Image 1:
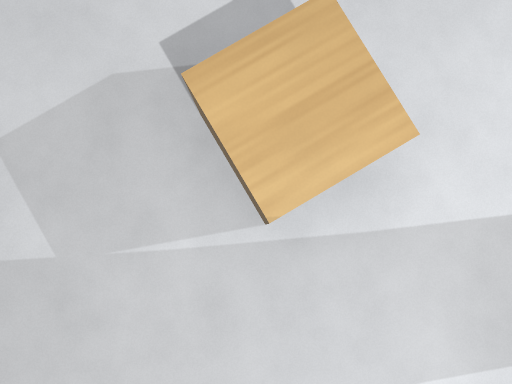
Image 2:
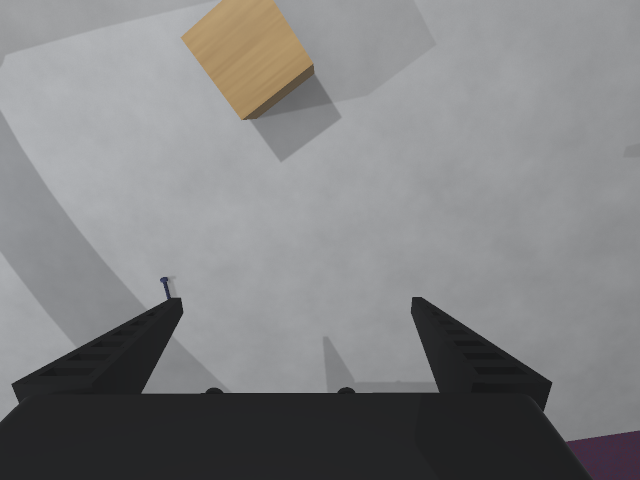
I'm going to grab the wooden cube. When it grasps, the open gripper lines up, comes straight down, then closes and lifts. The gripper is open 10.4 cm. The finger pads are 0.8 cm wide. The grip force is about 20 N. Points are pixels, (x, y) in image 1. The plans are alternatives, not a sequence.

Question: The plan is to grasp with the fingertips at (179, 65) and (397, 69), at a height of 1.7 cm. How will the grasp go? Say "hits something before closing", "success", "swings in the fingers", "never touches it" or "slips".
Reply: slips

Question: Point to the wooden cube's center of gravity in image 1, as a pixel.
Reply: (292, 123)

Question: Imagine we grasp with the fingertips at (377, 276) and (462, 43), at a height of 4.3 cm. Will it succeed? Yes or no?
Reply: No

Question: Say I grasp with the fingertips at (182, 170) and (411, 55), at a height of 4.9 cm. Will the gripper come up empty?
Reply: No.

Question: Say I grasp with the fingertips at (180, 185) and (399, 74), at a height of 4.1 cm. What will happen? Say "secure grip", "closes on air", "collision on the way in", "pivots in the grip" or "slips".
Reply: secure grip

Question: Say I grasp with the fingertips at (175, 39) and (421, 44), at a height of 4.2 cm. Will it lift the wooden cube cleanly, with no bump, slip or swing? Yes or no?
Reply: No

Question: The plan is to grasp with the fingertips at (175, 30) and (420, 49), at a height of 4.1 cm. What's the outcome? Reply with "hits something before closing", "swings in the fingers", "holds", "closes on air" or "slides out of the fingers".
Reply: slides out of the fingers

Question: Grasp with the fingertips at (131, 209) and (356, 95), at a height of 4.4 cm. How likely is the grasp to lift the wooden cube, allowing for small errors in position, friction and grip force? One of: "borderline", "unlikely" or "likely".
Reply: unlikely

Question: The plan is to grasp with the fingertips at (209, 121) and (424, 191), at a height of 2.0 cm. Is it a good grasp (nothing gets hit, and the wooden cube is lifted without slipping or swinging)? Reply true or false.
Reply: false

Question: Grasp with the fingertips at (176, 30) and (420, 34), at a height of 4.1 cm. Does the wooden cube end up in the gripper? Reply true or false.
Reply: false
